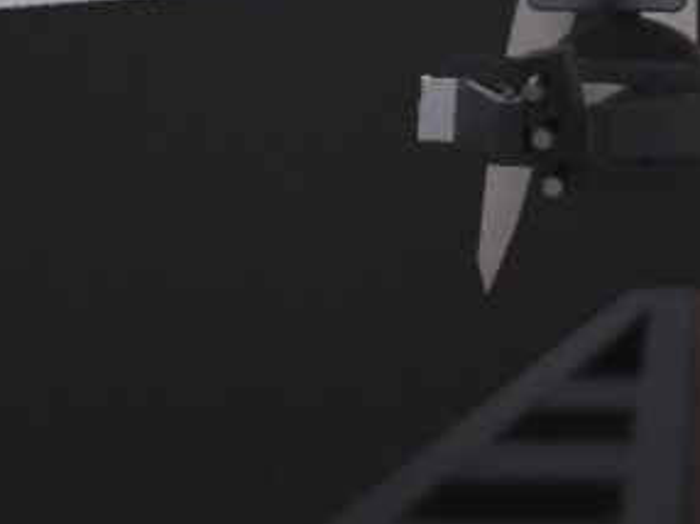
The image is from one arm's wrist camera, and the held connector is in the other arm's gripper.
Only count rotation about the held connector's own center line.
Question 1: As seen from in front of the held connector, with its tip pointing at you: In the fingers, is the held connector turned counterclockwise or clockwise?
counterclockwise
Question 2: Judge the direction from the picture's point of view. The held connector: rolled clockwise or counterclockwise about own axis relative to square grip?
counterclockwise
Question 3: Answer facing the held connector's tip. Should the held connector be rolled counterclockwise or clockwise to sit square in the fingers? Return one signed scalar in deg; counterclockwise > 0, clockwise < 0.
-13.3
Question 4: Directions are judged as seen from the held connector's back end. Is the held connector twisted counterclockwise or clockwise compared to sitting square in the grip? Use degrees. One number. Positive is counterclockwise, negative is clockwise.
-13.3
